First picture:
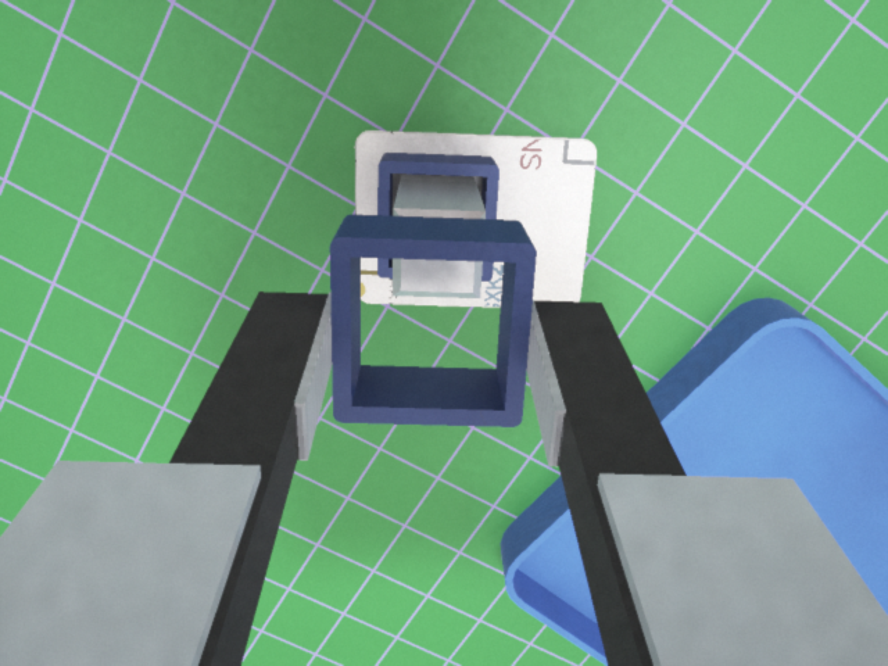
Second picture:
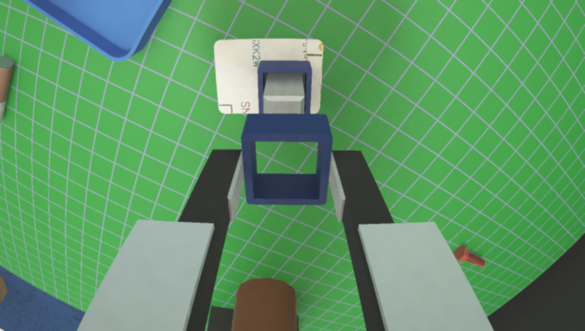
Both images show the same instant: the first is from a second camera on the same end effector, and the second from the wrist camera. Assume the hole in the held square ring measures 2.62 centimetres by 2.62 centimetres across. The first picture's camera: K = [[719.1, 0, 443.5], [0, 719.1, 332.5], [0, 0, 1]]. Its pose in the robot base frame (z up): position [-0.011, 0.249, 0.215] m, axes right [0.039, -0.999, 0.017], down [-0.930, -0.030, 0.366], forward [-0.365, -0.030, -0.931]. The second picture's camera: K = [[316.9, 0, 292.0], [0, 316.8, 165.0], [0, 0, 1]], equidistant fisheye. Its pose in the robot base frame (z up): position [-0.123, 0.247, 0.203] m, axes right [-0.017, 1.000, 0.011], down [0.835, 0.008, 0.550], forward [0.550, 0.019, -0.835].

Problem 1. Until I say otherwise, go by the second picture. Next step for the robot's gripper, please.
It's lined up and straight, so guide it straight on.
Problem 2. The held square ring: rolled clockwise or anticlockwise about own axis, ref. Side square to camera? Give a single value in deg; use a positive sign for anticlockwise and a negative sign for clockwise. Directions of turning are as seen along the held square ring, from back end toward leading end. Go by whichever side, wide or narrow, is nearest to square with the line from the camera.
0
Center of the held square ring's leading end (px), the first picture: [430, 302]
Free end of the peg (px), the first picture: [438, 256]
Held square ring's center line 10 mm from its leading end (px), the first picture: [430, 321]
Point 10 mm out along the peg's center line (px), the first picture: [438, 269]
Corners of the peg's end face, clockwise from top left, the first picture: [401, 219], [477, 221], [473, 293], [400, 290]
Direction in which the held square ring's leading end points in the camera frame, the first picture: [-0.02, -0.36, 0.93]
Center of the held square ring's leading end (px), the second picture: [286, 148]
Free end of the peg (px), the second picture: [283, 116]
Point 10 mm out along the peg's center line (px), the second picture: [283, 124]
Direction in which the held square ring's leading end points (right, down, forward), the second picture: [-0.01, -0.56, 0.83]
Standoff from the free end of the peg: 32.6 mm
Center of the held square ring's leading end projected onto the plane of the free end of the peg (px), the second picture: [287, 116]
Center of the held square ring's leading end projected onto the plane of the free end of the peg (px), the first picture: [430, 256]
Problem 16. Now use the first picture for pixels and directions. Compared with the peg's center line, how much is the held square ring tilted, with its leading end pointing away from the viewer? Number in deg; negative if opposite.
0
